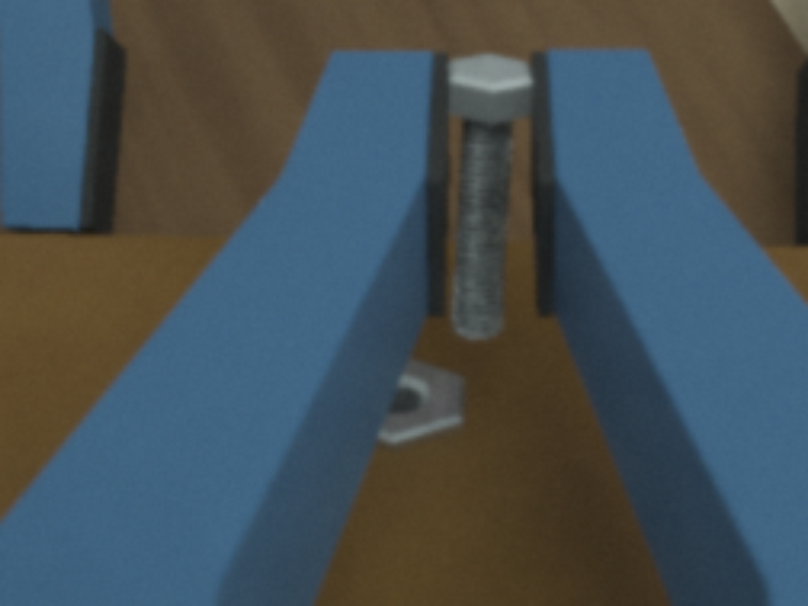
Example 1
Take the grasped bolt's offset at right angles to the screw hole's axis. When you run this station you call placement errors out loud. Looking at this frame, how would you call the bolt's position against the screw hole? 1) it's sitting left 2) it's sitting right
2
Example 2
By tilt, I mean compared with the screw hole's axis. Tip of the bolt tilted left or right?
Left
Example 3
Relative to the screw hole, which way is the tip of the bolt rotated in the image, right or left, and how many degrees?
Left, 2 degrees
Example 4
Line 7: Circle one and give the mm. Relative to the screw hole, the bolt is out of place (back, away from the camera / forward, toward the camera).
Forward, toward the camera, 2.1 mm
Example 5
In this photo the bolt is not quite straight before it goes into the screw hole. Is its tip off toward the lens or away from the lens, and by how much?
Toward the lens, 3°
